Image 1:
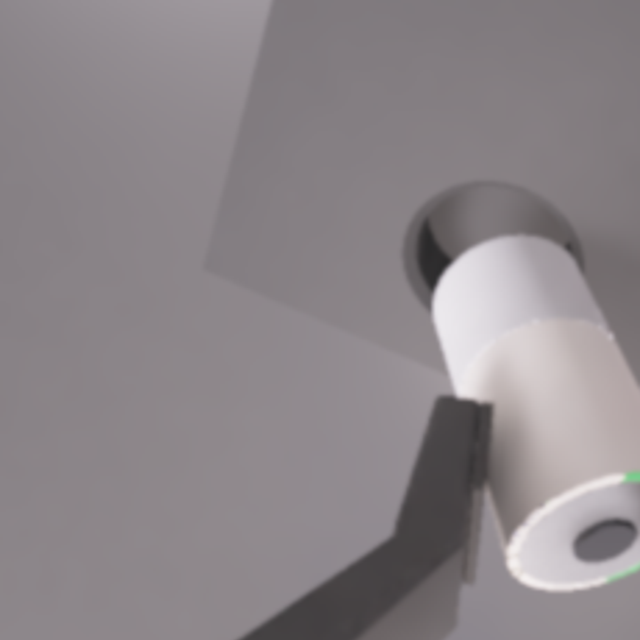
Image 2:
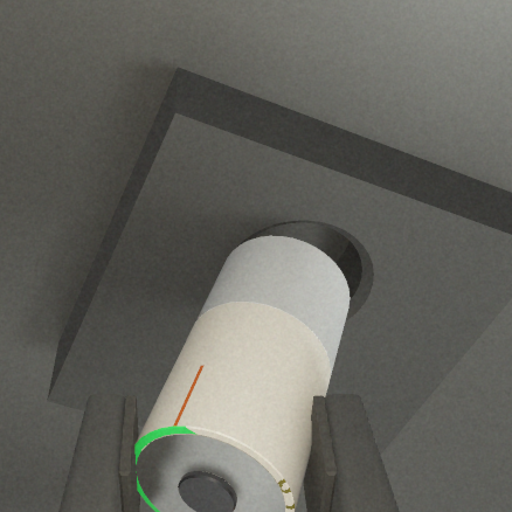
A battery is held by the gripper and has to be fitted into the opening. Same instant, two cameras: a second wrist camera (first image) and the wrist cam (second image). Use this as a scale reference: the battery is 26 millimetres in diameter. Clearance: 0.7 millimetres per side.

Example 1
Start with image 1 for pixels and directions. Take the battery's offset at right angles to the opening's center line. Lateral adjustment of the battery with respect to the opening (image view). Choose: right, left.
Left

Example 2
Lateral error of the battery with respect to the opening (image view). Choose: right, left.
Right

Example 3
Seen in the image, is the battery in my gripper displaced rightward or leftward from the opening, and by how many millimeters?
Rightward, 3.3 mm

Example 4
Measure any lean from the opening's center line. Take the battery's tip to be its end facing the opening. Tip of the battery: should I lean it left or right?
Right.

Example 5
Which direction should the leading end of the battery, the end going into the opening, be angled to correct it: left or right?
right

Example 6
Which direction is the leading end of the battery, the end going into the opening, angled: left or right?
left

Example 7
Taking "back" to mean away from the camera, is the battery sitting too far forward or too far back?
too far back

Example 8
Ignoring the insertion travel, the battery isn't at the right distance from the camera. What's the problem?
It's too far from the camera.
